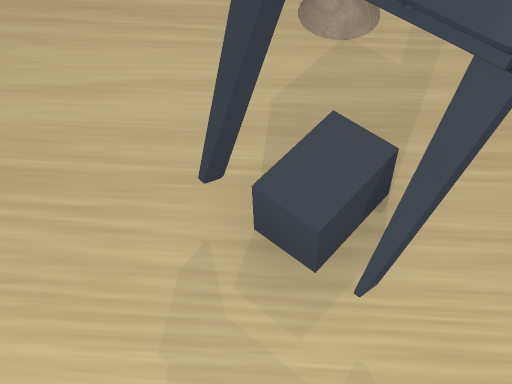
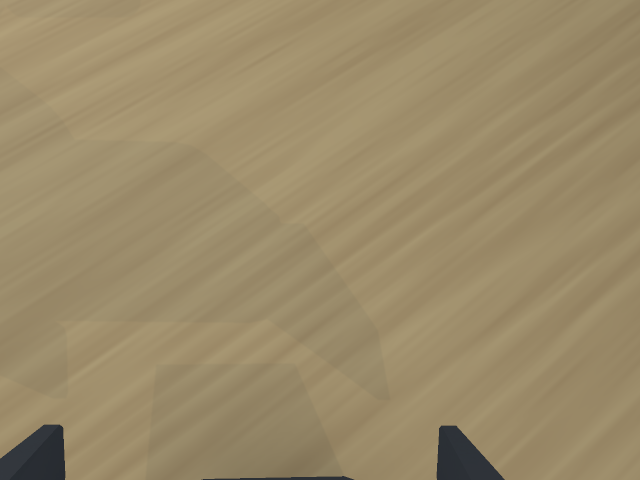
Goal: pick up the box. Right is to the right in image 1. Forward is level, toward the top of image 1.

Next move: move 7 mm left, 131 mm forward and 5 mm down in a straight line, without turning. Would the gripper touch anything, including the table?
Yes
